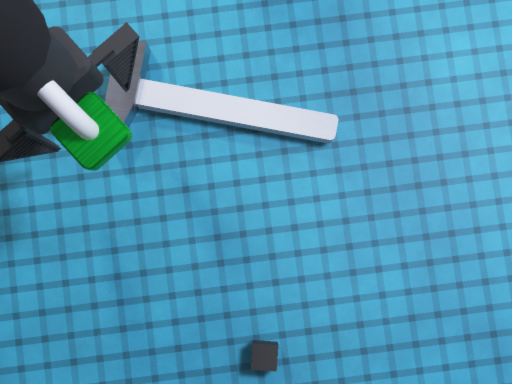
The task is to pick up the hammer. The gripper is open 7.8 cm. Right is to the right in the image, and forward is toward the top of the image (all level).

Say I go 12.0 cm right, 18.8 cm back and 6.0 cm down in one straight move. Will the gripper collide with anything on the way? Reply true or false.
false
